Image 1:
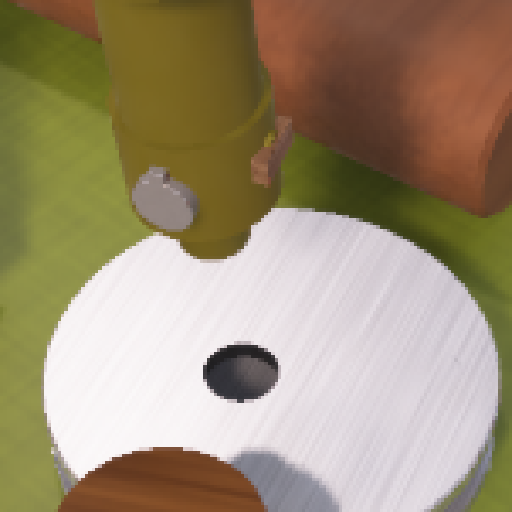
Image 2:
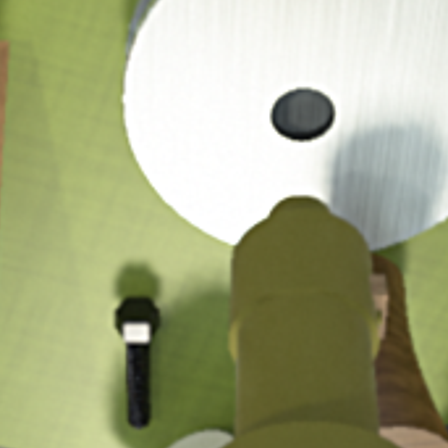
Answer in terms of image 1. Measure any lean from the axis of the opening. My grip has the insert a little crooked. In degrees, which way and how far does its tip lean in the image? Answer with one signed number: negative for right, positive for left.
-4.0°

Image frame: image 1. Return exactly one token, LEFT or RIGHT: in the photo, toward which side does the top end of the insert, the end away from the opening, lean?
LEFT

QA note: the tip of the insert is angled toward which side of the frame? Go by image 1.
Right

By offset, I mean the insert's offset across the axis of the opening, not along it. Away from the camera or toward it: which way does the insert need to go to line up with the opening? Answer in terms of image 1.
toward

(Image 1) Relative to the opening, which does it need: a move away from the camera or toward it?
toward

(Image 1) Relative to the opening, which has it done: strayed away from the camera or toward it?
away

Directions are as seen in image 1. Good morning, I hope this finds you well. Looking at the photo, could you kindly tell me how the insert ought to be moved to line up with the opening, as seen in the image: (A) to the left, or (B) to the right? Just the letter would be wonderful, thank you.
B
